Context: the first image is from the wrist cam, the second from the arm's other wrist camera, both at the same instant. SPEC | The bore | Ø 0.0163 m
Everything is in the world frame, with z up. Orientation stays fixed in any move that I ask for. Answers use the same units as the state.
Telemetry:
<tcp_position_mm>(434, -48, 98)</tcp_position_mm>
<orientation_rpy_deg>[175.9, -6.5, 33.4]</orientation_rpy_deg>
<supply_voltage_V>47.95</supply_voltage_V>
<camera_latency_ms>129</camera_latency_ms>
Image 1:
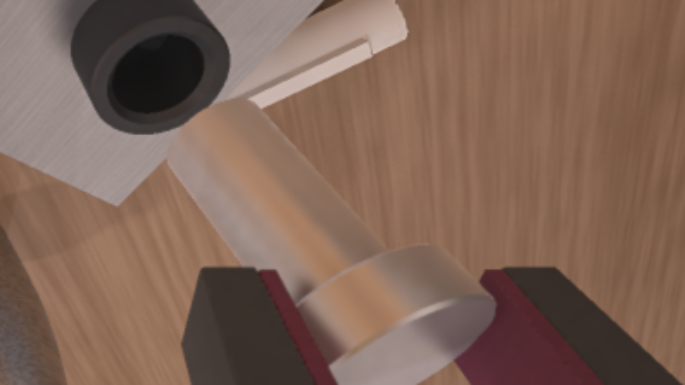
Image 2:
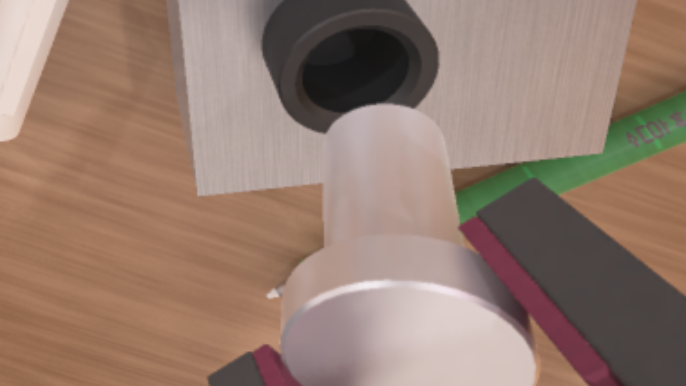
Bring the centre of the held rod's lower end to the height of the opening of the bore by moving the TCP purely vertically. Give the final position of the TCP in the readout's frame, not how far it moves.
(434, -48, 81)
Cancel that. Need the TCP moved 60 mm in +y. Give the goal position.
(434, 12, 98)
